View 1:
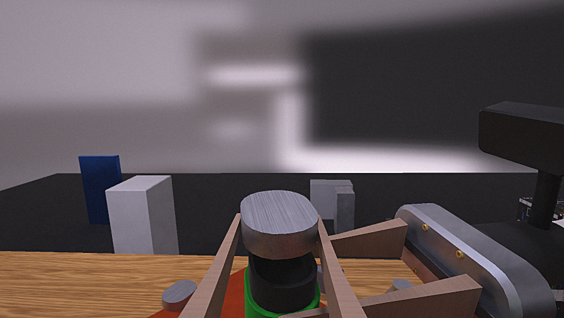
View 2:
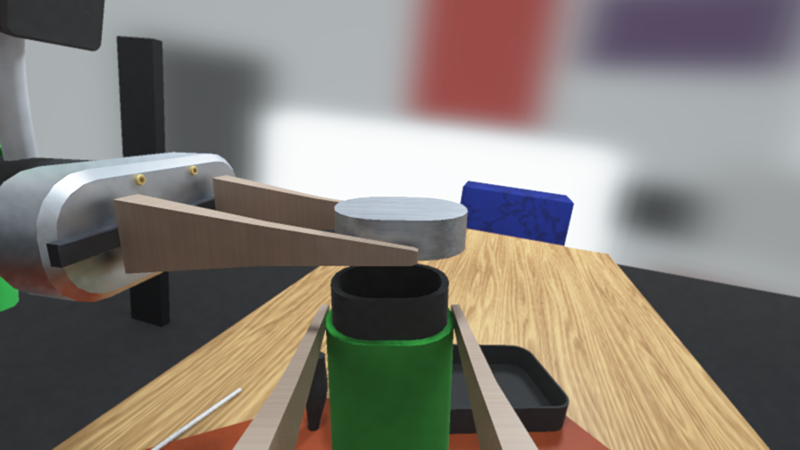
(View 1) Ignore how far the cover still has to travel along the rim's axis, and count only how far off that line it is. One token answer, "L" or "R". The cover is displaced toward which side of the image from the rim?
L

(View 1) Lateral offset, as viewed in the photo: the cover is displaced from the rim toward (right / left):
Left

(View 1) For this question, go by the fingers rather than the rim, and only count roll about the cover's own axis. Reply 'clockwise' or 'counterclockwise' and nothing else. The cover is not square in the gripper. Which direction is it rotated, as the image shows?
counterclockwise

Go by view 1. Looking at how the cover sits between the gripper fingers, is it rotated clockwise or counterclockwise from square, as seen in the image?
Counterclockwise

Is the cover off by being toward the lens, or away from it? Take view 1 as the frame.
Away from the lens, 4 mm.

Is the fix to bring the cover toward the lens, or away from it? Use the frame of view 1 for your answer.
Toward the lens, 4 mm.

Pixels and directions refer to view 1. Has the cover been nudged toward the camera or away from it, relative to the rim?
Away from it
